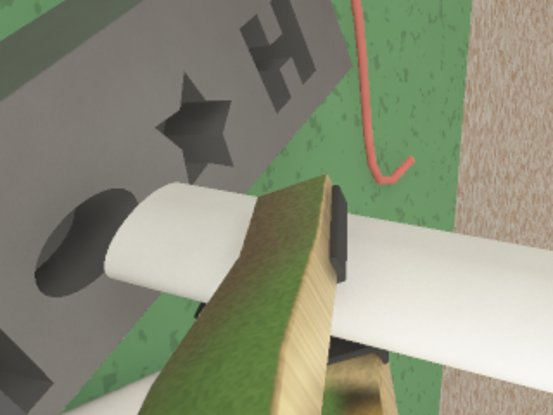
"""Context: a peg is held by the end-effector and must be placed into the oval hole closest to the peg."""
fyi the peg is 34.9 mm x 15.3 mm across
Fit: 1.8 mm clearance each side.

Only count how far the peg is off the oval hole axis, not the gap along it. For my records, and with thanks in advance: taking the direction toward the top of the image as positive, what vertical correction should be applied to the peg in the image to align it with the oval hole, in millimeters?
-4.1 mm
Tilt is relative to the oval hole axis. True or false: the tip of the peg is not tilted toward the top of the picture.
False
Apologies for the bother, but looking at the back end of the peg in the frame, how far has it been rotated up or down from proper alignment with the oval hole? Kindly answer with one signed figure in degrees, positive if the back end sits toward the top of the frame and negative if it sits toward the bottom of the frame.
-8°
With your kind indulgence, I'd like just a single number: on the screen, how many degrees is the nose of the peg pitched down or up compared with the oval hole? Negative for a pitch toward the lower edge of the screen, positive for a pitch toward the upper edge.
+8°
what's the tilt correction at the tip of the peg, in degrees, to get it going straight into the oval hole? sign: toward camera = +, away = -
-7°
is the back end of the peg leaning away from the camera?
yes
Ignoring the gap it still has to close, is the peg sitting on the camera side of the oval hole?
No
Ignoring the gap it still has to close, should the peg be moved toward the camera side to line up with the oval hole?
Yes
